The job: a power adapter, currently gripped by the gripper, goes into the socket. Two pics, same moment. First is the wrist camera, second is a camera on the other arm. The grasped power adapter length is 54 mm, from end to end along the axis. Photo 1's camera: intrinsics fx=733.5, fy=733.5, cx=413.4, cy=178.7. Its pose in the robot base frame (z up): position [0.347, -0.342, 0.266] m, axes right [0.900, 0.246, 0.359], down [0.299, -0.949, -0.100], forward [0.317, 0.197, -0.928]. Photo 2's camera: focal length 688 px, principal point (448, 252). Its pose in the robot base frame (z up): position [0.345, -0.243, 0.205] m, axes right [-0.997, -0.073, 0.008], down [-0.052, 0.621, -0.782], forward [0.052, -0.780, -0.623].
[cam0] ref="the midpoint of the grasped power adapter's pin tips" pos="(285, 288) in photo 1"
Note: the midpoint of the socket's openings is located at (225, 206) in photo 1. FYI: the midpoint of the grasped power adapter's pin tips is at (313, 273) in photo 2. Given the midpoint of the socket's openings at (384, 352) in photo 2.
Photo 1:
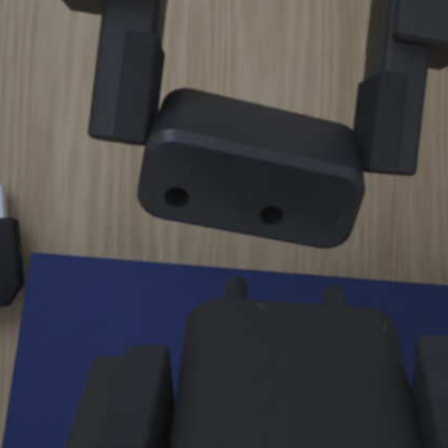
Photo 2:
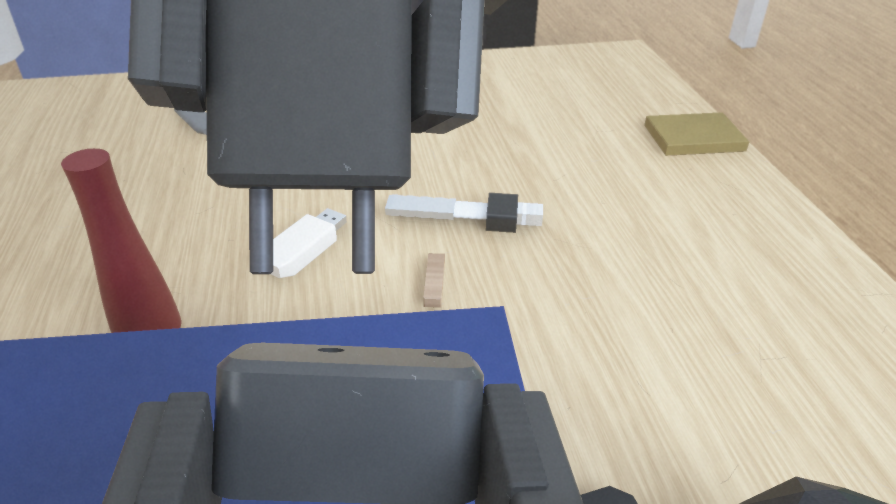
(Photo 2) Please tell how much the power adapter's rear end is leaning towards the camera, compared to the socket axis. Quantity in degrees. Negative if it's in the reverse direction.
1.2

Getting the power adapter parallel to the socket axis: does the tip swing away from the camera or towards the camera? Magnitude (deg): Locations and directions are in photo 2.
towards, 1.2°

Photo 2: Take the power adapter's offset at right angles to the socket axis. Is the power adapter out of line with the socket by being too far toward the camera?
No

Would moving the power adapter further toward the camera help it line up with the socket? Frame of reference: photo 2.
Yes

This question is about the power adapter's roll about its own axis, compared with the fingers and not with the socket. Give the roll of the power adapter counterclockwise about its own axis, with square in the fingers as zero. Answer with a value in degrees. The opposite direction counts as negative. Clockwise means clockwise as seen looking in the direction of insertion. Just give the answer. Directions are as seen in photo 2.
-8.8

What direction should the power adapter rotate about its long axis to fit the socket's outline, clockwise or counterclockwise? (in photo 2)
clockwise

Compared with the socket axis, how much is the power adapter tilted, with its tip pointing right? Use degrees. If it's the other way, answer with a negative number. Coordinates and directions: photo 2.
2.8

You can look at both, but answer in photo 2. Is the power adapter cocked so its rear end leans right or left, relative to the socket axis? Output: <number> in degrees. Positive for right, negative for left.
-2.8
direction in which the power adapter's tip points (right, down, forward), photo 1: [-0.19, -0.49, 0.85]
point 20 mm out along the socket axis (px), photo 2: (389, 241)
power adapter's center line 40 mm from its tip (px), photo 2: (312, 59)
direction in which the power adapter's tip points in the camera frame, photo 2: [-0.01, 1.00, 0.05]
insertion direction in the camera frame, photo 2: [-0.05, 1.00, 0.02]
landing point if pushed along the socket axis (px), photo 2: (309, 342)
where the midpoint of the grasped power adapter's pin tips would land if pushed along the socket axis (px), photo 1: (286, 249)
